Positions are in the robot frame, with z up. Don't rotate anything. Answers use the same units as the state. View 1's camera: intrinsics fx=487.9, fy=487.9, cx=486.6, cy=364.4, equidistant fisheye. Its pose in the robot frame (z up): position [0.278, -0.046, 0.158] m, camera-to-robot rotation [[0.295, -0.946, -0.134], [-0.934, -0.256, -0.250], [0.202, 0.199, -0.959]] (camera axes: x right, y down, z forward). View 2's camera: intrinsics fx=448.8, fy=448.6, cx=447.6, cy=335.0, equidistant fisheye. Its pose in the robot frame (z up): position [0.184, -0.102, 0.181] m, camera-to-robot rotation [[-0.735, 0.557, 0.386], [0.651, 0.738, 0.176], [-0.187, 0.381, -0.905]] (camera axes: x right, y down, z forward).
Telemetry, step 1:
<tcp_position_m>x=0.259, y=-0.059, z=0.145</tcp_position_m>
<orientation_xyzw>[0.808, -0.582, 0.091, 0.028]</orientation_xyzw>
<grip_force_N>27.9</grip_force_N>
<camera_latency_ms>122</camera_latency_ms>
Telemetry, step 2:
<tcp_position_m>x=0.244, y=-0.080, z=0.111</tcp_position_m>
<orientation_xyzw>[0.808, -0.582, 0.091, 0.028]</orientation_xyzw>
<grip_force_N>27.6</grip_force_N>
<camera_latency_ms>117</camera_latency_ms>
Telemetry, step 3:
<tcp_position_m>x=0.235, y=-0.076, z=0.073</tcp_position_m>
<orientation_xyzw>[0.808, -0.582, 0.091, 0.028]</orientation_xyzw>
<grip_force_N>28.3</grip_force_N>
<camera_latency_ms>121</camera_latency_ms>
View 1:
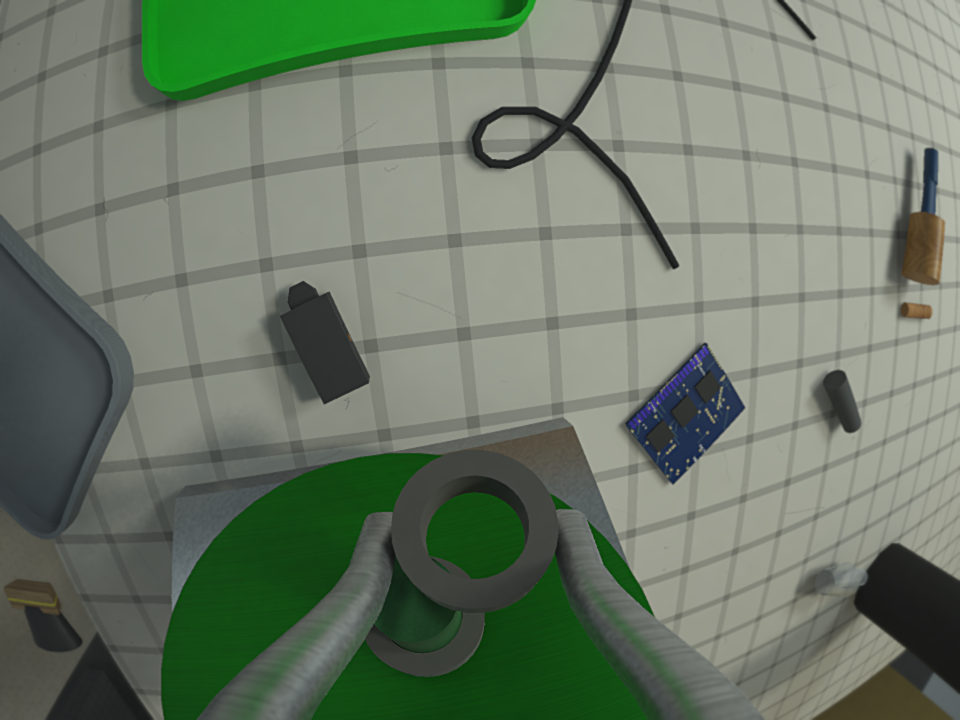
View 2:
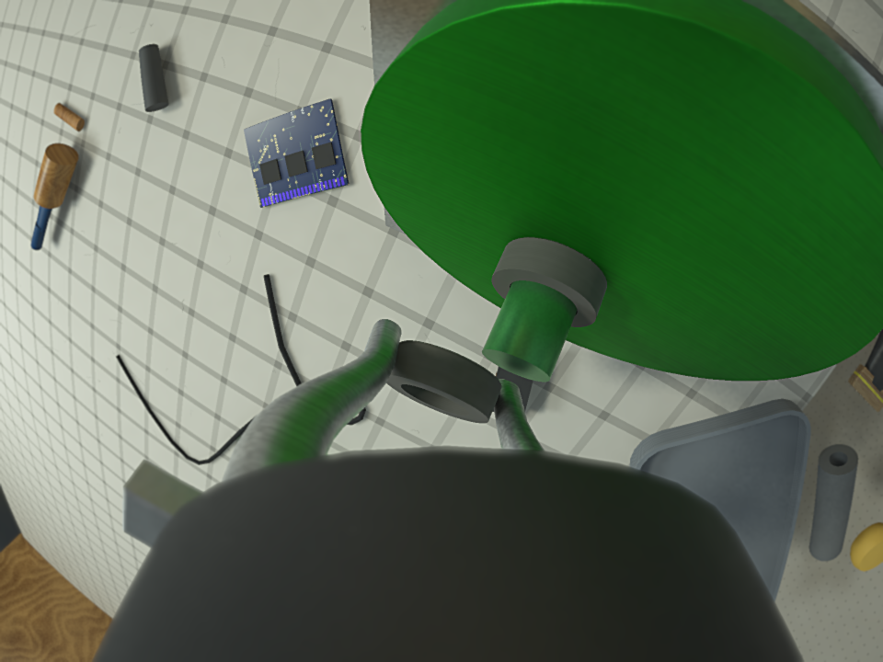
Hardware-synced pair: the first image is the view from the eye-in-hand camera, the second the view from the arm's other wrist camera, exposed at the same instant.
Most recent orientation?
[0.808, -0.582, 0.091, 0.028]
